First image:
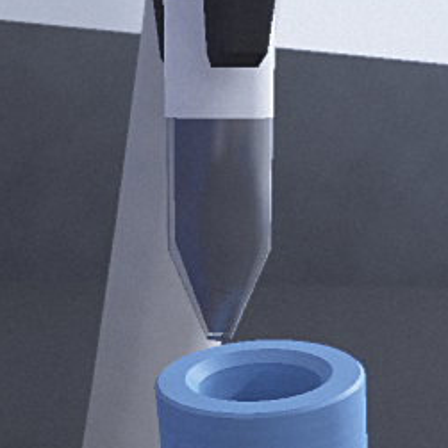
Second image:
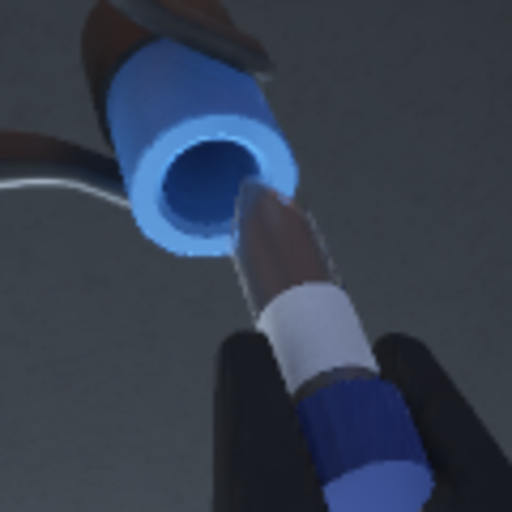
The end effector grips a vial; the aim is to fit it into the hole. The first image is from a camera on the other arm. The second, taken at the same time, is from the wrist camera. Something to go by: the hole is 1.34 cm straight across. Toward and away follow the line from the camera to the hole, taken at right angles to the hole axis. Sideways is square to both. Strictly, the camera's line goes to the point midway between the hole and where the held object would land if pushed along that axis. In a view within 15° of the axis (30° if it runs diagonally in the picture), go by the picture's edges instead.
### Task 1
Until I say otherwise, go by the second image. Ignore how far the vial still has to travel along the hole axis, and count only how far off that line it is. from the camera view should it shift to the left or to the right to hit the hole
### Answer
to the left
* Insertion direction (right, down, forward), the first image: [0.07, 0.94, 0.34]
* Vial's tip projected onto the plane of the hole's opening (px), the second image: (243, 169)
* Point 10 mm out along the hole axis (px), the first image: (253, 284)
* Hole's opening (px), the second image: (214, 188)
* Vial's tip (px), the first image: (218, 338)

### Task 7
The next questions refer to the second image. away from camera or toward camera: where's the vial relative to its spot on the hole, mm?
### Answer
toward camera, 1 mm
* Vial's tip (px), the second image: (250, 184)
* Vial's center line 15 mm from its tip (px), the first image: (218, 199)
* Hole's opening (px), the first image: (258, 373)

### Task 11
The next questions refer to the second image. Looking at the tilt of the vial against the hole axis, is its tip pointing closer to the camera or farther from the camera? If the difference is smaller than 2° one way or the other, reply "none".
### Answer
Closer

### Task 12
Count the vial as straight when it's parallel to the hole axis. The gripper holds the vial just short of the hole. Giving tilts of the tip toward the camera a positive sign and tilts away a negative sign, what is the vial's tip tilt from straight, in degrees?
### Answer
+6°
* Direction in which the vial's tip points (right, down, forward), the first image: [0.00, 0.97, 0.26]
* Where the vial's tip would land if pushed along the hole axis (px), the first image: (221, 368)

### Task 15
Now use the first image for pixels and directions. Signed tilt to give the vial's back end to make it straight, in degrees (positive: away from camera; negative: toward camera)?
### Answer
-5°
